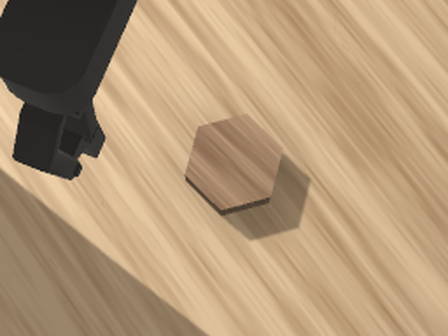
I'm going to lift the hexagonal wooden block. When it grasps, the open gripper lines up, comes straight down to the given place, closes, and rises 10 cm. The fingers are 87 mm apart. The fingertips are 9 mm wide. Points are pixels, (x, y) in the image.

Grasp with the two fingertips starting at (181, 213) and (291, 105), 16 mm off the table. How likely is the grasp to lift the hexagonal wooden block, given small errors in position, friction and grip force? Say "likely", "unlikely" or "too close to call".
likely
